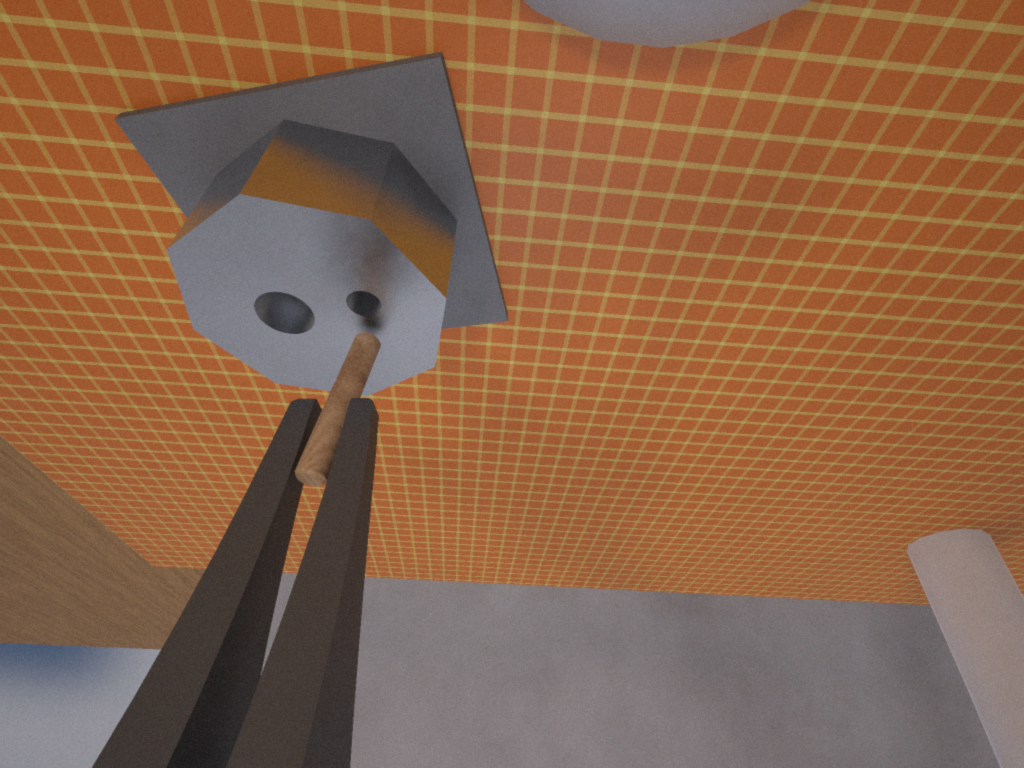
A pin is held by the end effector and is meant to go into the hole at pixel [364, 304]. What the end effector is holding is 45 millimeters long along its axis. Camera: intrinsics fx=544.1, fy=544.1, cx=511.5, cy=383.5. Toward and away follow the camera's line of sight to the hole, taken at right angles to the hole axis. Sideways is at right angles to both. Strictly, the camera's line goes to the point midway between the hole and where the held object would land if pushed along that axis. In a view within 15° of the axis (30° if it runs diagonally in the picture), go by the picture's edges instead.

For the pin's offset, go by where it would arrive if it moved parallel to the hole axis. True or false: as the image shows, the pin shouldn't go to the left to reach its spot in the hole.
False
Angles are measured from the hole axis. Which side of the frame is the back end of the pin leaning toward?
Left
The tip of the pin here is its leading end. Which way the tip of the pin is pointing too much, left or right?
It points too much to the right.
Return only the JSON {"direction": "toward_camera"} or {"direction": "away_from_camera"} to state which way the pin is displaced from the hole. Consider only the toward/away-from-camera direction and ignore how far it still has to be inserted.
{"direction": "away_from_camera"}
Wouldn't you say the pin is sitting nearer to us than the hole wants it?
No
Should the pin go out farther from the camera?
No
